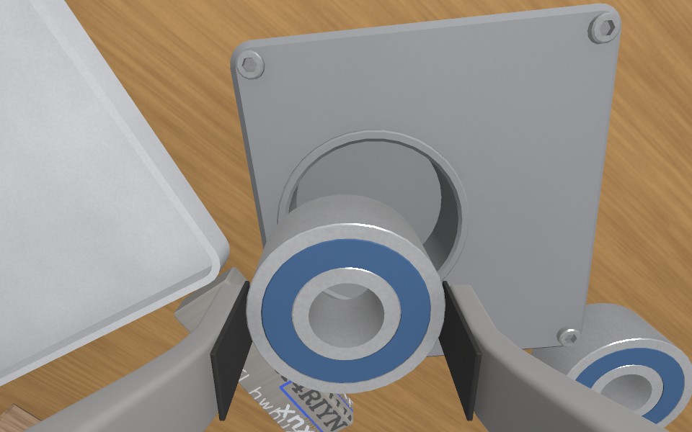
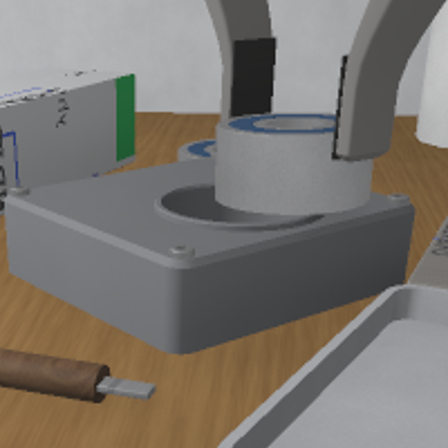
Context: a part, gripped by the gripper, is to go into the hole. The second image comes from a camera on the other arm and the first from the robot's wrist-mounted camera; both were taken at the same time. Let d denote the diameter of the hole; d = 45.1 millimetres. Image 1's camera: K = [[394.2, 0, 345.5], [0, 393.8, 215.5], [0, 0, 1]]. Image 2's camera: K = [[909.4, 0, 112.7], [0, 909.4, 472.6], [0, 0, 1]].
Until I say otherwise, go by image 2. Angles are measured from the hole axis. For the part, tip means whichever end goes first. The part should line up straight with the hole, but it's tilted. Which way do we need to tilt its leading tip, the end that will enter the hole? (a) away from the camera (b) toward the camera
a
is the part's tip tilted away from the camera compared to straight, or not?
no
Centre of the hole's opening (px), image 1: [373, 227]
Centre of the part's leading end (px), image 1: [343, 272]
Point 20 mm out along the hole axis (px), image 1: [379, 261]
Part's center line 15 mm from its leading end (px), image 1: [345, 303]
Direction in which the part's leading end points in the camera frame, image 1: [-0.04, -0.34, 0.94]
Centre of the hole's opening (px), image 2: [239, 201]
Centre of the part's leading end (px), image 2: [291, 197]
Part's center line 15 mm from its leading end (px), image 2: [294, 143]
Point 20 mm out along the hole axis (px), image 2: [243, 129]
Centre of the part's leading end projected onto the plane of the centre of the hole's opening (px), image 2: [290, 200]
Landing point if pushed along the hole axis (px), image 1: [343, 270]
